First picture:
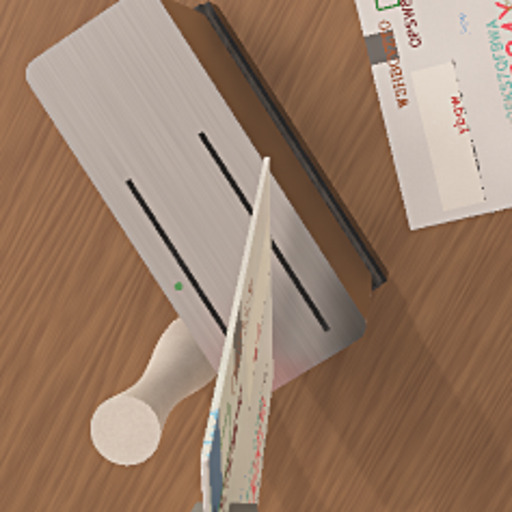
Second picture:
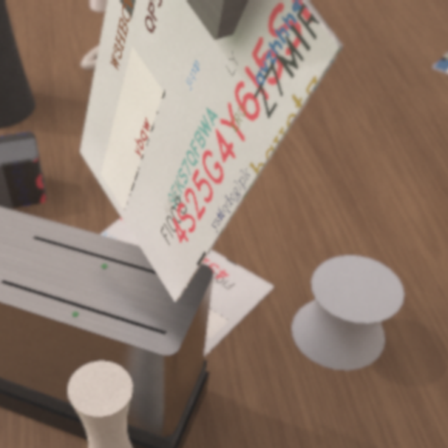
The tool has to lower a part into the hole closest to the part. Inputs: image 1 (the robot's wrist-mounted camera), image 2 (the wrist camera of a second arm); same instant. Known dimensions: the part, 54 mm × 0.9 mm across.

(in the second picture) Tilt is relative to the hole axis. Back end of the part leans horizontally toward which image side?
Right
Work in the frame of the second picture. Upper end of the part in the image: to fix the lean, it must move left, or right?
left
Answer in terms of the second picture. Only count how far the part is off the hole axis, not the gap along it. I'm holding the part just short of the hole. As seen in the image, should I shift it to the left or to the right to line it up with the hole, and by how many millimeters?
To the left, 6 mm
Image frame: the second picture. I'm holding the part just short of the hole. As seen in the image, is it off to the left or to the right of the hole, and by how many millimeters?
To the right, 6 mm
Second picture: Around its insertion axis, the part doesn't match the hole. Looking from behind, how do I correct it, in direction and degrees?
Counter-clockwise by 34.3°
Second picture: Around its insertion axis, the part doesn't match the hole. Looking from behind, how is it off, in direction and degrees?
Clockwise by 34.3°
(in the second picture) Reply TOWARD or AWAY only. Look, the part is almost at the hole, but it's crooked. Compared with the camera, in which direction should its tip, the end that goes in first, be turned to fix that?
TOWARD
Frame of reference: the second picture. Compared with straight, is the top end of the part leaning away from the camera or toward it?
Toward
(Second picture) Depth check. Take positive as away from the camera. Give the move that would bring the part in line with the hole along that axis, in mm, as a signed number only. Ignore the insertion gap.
+4
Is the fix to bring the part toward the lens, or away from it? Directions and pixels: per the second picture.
Away from the lens, 4 mm.
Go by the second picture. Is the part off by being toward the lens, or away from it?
Toward the lens, 4 mm.
